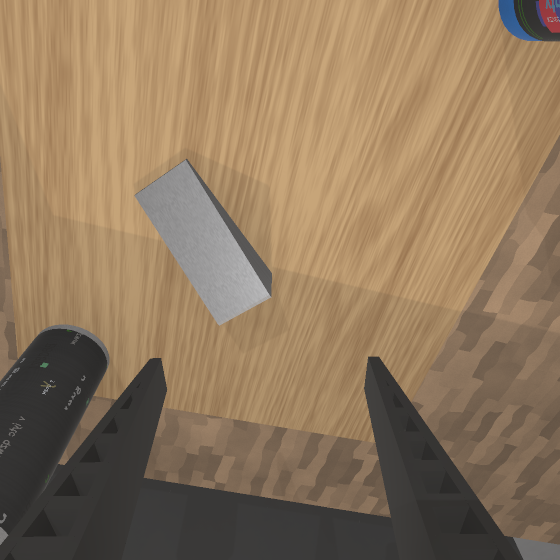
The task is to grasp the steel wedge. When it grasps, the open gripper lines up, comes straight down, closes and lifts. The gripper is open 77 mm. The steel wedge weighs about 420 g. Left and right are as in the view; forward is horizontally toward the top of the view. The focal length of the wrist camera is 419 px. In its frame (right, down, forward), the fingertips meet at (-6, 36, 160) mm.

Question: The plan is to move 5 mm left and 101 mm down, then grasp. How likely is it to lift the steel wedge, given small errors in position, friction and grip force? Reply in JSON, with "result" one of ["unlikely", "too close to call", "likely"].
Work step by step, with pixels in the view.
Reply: Open fingertips: (196, 255) and (326, 254)
Their height above the table: 15 mm
Way in: a finger hits the steel wedge at (196, 270).
Answer: {"result": "unlikely"}
